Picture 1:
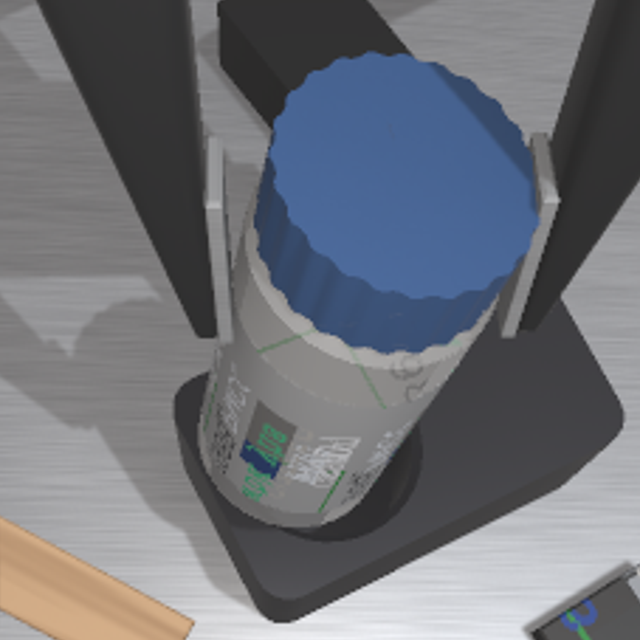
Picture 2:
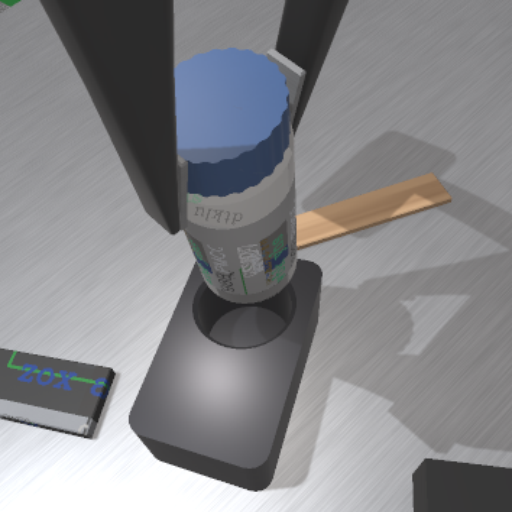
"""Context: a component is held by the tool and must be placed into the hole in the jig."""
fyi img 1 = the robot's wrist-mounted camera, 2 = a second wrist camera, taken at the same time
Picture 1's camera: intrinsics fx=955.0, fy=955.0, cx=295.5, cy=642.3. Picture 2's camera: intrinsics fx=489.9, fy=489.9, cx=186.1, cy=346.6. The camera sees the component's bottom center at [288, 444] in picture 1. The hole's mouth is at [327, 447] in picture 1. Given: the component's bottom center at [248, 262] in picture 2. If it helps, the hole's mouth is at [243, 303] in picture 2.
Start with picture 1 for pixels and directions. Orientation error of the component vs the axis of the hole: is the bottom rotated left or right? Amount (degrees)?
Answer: 7° left
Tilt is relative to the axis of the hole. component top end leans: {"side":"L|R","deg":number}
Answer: {"side":"R","deg":7}
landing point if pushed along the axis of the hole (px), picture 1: [285, 467]
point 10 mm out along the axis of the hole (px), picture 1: [331, 430]
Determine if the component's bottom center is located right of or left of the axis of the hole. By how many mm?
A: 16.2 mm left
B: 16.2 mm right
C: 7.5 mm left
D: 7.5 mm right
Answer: C
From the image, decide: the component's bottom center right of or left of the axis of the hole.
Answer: left
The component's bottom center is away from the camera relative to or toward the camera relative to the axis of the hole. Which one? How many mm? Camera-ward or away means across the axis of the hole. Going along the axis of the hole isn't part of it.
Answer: 5.8 mm toward
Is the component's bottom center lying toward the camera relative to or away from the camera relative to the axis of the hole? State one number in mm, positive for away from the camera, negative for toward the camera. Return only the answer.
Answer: -5.8
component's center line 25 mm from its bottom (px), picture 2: [240, 224]
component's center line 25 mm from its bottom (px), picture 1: [317, 380]
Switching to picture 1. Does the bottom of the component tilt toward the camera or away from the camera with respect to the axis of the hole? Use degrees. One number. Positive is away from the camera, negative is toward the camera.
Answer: -7
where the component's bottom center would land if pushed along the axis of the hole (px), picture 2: [251, 283]
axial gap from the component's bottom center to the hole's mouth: 13.3 mm
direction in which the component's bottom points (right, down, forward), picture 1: [-0.20, 0.23, 0.95]
